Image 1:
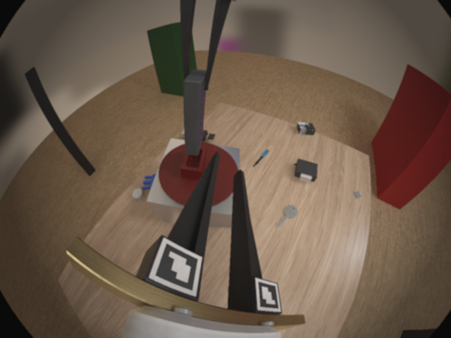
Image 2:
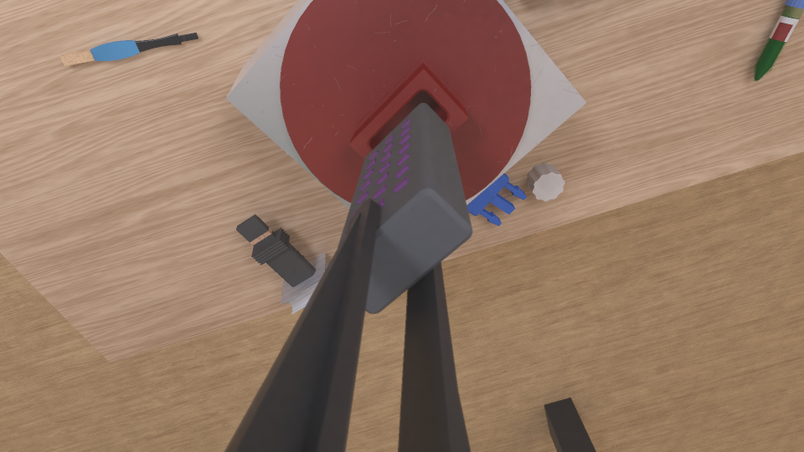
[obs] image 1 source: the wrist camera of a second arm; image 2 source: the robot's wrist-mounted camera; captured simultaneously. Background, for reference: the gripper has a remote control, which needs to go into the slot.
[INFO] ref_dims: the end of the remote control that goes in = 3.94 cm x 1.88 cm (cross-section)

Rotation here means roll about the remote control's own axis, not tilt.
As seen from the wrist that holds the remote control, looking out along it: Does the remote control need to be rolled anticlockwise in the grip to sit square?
yes
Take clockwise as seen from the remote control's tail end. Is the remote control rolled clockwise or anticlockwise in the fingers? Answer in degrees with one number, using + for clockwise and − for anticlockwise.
5
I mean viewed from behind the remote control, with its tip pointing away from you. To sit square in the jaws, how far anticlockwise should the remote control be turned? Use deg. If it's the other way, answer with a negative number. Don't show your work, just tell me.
5
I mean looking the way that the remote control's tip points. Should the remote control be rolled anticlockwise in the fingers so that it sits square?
yes
